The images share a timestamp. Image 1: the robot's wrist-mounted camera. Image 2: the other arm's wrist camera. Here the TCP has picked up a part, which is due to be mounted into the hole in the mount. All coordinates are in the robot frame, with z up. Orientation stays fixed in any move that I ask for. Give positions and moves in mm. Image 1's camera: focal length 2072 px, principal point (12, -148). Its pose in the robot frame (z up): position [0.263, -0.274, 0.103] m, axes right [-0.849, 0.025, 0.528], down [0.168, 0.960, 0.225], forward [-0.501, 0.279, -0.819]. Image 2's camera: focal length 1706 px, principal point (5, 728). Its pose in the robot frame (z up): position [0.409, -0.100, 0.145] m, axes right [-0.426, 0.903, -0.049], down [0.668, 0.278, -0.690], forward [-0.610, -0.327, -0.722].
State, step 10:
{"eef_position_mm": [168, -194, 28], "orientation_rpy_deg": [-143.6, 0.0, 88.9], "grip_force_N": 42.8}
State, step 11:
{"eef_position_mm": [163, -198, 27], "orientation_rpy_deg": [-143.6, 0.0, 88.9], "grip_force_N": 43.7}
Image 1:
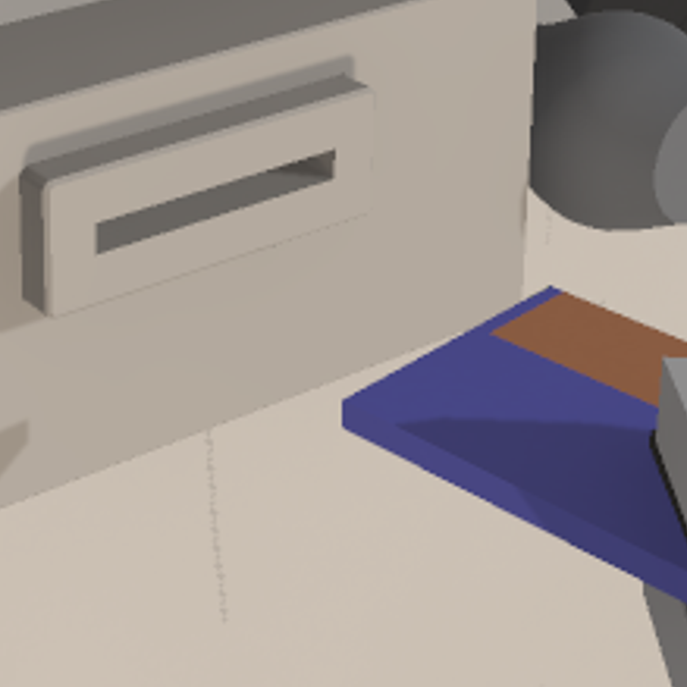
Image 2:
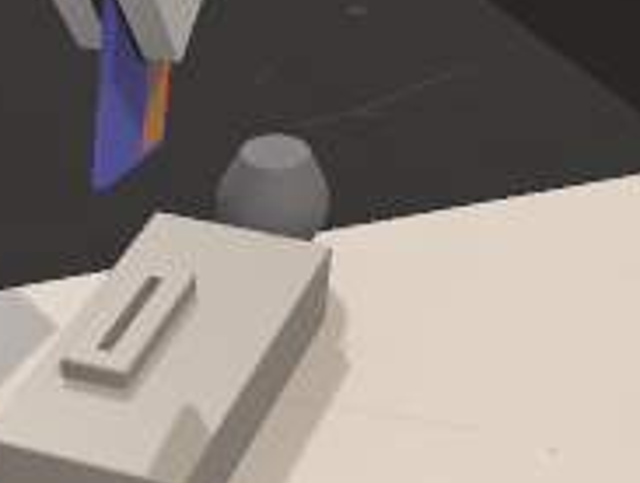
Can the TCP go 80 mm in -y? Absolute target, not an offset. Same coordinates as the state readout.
[163, -278, 27]

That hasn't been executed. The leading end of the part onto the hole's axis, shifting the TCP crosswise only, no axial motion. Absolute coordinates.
[162, -198, 27]
